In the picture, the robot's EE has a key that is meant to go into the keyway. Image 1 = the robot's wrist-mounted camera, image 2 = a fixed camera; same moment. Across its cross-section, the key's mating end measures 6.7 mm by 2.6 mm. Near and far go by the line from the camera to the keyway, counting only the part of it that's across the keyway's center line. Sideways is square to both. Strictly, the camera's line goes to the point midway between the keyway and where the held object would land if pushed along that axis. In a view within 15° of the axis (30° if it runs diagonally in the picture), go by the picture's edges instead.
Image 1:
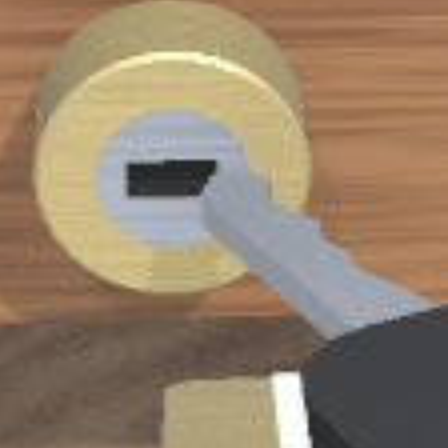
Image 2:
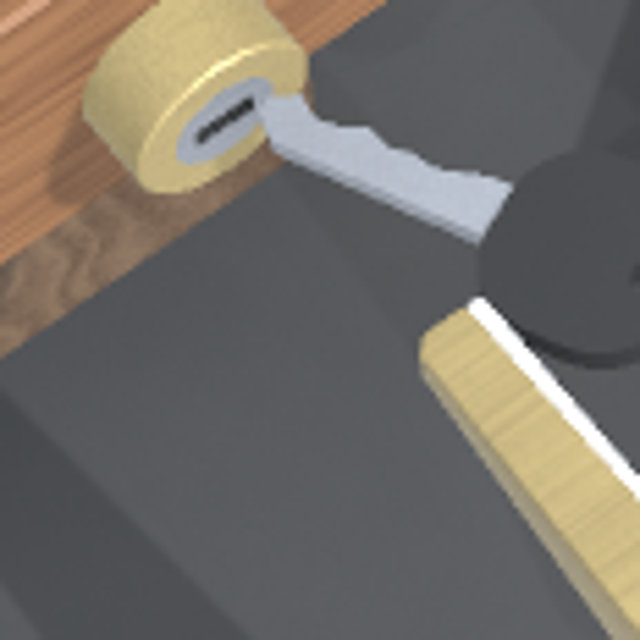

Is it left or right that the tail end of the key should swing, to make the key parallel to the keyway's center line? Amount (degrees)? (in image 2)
left, 23°
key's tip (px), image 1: [223, 187]
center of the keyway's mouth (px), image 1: [172, 178]
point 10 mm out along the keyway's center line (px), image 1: [176, 242]
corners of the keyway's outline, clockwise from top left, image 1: [125, 161], [218, 159], [218, 196], [126, 198]
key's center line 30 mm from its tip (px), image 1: [409, 345]
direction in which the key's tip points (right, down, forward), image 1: [-0.39, -0.34, 0.85]
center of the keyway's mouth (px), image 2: [224, 120]
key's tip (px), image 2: [264, 110]
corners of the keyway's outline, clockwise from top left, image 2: [194, 132], [251, 93], [253, 109], [197, 147]
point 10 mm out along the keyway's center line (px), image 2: [280, 186]
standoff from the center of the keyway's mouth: 1.7 mm
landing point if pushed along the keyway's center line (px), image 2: [255, 99]
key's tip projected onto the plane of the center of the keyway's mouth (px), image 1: [222, 176]
